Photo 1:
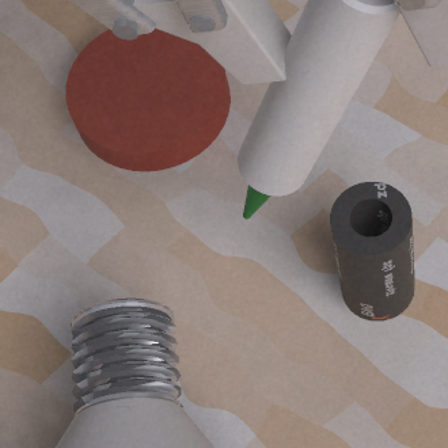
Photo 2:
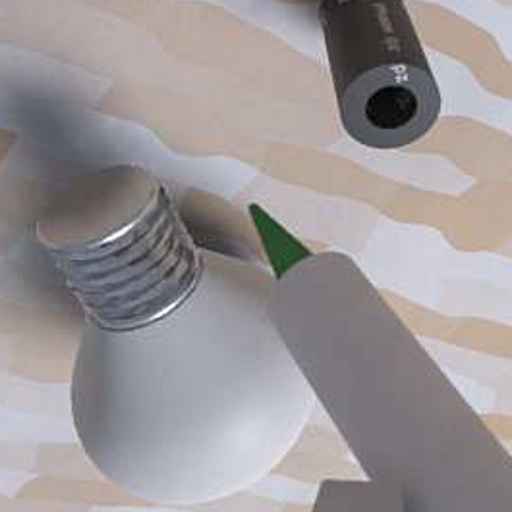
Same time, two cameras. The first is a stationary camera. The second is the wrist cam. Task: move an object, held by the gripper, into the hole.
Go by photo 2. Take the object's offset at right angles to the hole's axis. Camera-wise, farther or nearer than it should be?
Farther
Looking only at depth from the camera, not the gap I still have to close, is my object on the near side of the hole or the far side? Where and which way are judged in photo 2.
It's on the far side.
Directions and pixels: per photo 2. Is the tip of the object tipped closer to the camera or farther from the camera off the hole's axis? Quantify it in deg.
farther, 1°
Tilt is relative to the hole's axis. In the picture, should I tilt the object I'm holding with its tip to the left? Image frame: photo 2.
No
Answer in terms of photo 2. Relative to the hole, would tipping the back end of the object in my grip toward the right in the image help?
No
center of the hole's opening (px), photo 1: [371, 217]
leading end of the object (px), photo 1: [246, 216]
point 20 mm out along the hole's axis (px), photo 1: [367, 179]
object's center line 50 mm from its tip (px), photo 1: [301, 109]
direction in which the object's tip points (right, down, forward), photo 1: [-0.34, 0.45, 0.83]
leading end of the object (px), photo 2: [252, 207]
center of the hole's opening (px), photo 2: [391, 107]
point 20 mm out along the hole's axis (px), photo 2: [409, 167]
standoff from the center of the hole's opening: 15 mm
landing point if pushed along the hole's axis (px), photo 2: [250, 159]
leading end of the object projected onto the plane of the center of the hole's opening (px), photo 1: [254, 242]
